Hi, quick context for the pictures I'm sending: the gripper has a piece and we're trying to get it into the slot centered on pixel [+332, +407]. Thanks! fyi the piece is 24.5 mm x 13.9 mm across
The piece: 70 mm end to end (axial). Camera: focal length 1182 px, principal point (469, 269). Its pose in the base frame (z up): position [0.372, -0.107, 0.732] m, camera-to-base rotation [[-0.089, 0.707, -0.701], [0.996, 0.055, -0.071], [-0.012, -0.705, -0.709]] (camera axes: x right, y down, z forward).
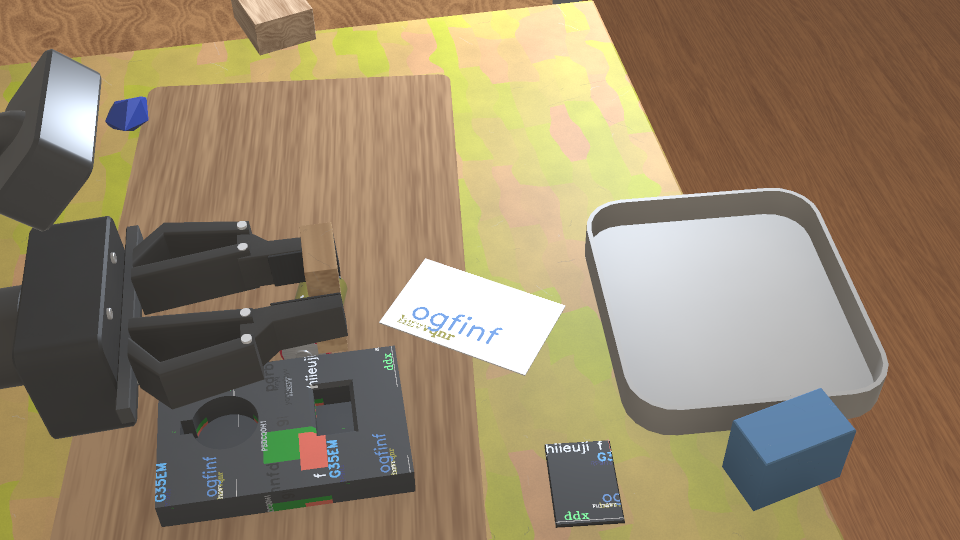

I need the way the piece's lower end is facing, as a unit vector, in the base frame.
[-0.19, -0.05, -0.98]
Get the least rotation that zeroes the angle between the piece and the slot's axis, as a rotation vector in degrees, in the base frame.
[3, -11, 0]
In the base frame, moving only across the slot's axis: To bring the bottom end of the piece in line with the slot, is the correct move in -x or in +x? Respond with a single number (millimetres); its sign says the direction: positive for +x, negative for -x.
+19.6
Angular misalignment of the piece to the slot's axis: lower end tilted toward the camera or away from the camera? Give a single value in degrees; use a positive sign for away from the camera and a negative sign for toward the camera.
+11
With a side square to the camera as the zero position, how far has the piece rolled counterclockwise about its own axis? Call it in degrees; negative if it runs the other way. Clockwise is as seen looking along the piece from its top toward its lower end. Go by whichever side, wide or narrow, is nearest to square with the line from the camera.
-2
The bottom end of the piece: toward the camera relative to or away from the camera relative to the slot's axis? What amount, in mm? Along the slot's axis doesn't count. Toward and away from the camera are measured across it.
19.2 mm away
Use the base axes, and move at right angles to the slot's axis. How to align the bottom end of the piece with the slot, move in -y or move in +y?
+y
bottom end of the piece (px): (330, 329)
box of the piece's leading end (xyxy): [314, 306, 348, 353]
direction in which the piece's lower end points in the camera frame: [-0.02, 0.55, 0.83]
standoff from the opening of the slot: 34.8 mm
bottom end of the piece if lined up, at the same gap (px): (325, 361)
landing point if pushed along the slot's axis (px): (337, 376)
